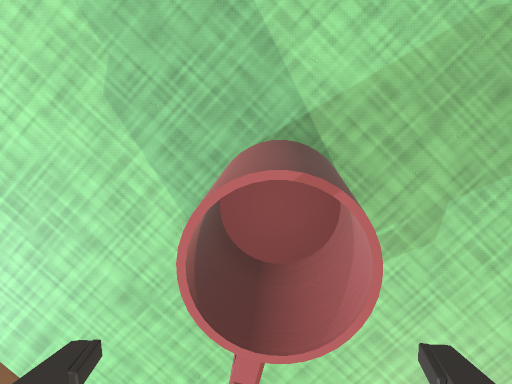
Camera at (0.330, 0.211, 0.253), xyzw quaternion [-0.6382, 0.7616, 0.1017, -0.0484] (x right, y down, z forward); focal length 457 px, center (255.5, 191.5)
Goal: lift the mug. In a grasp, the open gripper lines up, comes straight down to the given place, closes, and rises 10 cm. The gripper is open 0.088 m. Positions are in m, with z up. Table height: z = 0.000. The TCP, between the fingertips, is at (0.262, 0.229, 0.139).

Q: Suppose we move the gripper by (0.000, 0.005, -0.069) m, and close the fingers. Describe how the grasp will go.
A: A finger hits the mug on the way in.
